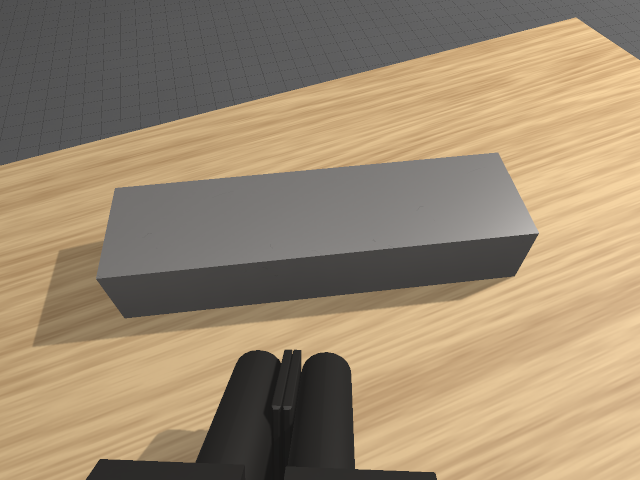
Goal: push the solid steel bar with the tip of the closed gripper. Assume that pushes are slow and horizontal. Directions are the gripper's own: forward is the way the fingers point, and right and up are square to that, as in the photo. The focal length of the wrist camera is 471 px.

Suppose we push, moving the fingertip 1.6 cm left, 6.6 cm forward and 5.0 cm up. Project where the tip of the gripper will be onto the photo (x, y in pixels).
(266, 156)

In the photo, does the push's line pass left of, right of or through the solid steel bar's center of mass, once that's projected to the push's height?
Left of it

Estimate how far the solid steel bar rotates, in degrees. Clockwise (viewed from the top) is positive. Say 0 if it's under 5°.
41

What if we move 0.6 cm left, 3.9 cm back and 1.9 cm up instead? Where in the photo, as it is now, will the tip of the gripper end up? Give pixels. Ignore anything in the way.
(228, 429)
